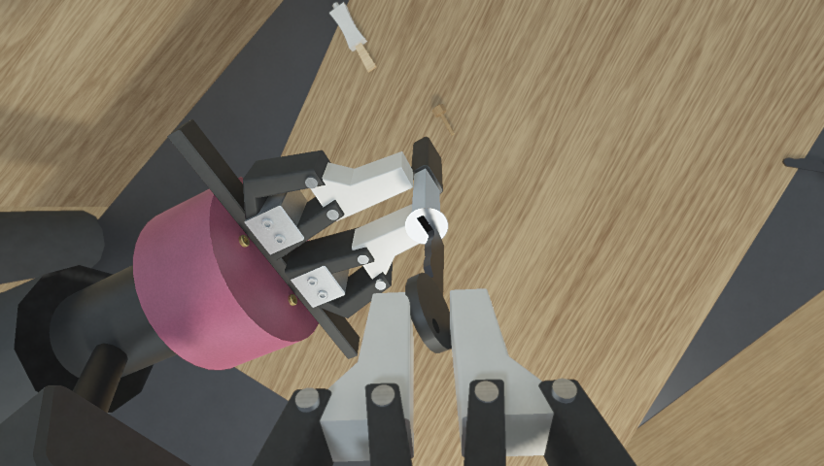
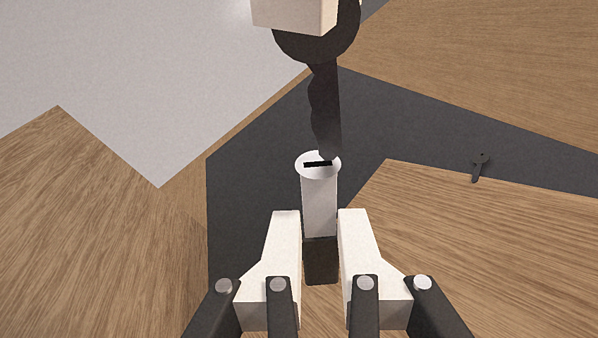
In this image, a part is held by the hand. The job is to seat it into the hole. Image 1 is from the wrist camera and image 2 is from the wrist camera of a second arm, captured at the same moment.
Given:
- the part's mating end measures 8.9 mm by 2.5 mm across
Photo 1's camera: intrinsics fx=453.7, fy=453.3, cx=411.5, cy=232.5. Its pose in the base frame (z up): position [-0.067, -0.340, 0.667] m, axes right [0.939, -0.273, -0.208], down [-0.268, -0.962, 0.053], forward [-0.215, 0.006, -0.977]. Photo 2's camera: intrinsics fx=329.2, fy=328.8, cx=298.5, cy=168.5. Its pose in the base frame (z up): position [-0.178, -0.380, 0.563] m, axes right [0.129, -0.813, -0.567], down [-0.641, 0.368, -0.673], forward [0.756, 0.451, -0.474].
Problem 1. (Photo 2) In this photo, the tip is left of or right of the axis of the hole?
Right
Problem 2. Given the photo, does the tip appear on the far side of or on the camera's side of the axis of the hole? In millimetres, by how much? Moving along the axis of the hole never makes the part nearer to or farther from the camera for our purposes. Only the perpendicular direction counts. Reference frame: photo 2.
1.9 mm to the far side
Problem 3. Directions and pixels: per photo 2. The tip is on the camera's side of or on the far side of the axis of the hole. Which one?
Far side
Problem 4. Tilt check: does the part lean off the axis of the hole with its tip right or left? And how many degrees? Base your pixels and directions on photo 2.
4.4° right
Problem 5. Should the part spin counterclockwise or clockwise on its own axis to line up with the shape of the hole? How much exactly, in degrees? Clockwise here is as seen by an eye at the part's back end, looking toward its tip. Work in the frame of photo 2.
1.0° counterclockwise
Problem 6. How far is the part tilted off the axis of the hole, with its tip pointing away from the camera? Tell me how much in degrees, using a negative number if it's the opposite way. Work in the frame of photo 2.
0.4
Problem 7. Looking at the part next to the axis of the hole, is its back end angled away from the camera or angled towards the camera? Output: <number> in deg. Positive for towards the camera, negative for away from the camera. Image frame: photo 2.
0.4
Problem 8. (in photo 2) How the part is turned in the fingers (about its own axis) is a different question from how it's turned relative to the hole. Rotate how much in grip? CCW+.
-26.3°
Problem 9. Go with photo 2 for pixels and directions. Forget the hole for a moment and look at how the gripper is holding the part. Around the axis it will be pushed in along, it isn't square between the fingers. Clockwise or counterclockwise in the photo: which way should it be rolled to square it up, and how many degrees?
clockwise, 26.3 degrees
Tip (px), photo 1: [435, 233]
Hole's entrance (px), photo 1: [426, 226]
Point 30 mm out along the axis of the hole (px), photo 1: [425, 280]
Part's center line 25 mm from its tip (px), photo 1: [433, 273]
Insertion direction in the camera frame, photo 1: [0.03, -0.55, 0.84]
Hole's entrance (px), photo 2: [317, 164]
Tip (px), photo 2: [328, 158]
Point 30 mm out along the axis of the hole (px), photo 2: [315, 75]
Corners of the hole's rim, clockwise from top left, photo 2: [303, 162], [331, 160], [332, 165], [303, 168]
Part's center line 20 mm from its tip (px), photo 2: [323, 103]
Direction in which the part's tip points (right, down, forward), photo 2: [0.14, 0.76, 0.64]
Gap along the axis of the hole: 0.8 mm
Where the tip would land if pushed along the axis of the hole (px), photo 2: [328, 160]
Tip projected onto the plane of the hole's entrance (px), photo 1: [435, 232]
